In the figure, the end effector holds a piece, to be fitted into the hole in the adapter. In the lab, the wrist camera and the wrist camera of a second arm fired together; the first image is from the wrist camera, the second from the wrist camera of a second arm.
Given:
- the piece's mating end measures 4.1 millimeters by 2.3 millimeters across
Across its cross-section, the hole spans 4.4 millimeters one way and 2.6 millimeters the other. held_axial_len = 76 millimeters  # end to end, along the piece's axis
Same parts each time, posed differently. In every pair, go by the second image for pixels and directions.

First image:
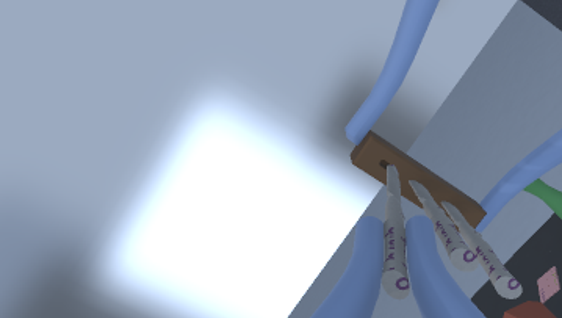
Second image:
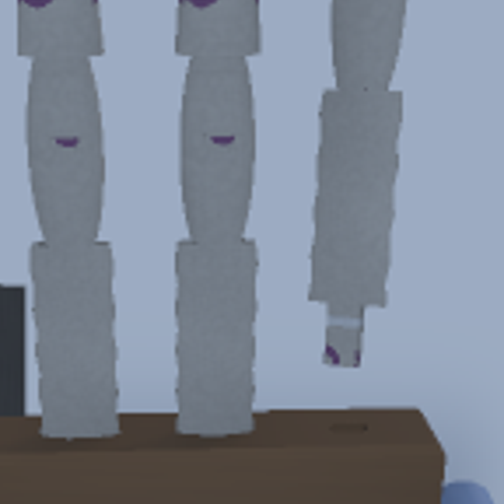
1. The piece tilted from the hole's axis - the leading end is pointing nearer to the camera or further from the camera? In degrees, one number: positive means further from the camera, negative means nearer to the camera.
-9.5

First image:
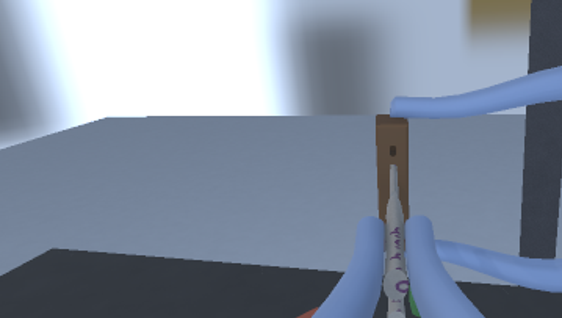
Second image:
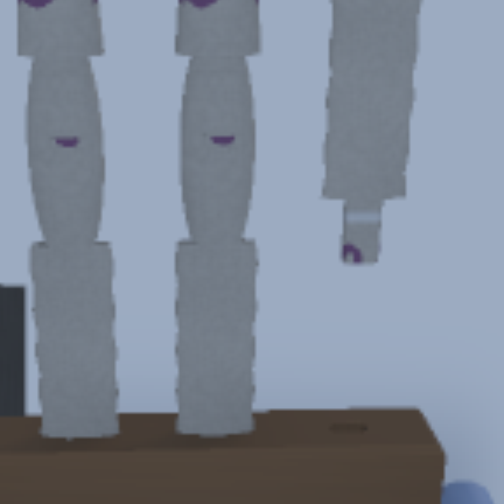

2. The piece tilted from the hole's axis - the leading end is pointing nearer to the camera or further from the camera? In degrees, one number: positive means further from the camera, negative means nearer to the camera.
0.0
